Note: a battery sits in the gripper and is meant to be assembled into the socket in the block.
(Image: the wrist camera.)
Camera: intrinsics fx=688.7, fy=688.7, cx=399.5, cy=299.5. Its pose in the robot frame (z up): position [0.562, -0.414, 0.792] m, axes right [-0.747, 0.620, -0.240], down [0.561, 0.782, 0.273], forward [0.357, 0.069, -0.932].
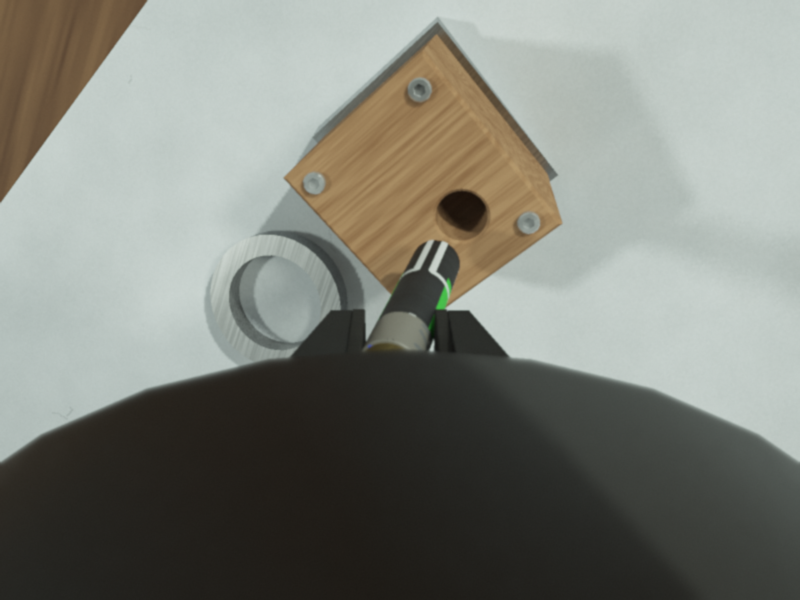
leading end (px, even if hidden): x=436, y=262
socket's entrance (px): x=461, y=216
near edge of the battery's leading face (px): x=439, y=240
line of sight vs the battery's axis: 25°
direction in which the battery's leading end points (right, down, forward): [0.22, -0.44, 0.87]
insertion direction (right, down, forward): [0.11, -0.42, 0.90]
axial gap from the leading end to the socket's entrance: 11.5 mm
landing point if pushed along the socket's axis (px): x=439, y=243

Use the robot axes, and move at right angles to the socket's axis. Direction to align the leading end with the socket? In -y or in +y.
-y

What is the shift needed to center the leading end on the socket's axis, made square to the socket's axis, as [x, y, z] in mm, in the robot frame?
[-8.0, -1.8, 0.4]

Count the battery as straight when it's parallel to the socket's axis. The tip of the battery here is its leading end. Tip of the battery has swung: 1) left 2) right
2

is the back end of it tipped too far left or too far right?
left

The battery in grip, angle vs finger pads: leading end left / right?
right

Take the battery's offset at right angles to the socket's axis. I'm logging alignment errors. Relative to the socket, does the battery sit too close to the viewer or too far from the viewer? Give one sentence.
It sits too far from the viewer.

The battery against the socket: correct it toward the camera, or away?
toward the camera

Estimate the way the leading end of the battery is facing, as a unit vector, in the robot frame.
[-0.10, -0.15, -0.98]

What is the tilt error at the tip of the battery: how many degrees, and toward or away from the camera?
2° toward the camera

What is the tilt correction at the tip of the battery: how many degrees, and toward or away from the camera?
2° away from the camera

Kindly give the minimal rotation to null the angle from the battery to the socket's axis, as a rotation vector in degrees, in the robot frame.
[-3, -6, 1]
